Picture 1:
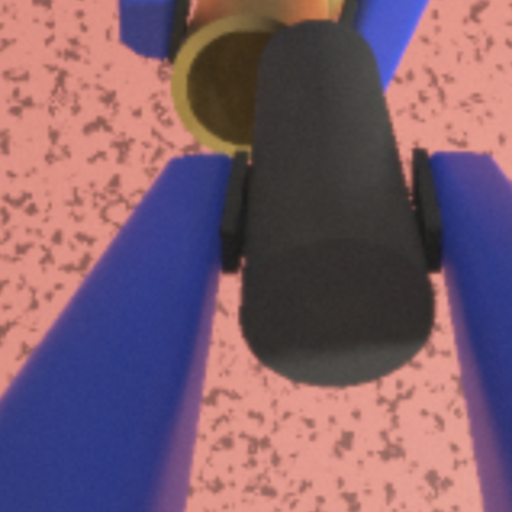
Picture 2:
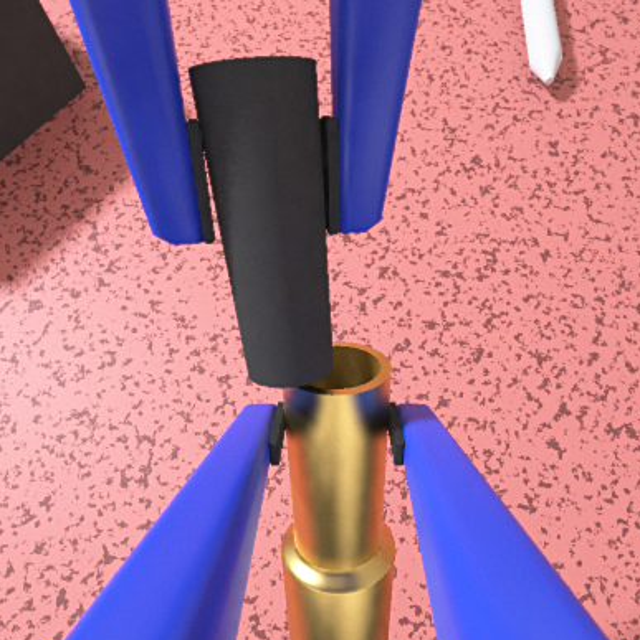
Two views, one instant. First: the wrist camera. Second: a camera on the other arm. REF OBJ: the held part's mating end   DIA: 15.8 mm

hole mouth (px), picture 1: [250, 90]
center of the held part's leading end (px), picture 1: [318, 73]
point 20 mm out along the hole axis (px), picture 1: [237, 164]
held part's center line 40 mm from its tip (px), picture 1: [335, 286]
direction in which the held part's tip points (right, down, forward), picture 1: [-0.04, -0.51, 0.86]
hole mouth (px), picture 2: [336, 365]
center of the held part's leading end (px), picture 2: [291, 368]
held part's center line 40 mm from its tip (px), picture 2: [257, 100]
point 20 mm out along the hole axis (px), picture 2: [335, 258]
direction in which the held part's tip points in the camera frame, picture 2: [0.07, 0.88, 0.47]
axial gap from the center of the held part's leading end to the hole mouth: 2.4 mm
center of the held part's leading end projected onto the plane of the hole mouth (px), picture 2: [291, 380]
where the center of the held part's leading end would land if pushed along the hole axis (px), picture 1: [318, 66]
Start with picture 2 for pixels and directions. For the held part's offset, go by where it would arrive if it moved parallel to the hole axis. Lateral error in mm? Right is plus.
-8.0 mm
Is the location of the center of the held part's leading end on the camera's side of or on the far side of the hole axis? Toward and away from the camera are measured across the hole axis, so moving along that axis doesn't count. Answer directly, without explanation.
camera's side
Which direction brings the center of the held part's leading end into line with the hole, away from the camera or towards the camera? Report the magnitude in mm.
away, 4.6 mm
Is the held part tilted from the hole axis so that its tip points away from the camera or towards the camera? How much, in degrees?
towards, 5°
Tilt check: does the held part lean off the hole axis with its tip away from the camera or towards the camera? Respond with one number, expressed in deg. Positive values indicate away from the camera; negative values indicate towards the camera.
-5
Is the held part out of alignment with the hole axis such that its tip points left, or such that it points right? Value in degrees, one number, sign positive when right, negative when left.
3
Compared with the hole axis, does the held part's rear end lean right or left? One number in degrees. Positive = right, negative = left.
-3
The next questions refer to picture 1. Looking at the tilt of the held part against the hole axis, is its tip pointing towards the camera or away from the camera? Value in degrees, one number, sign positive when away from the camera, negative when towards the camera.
-5
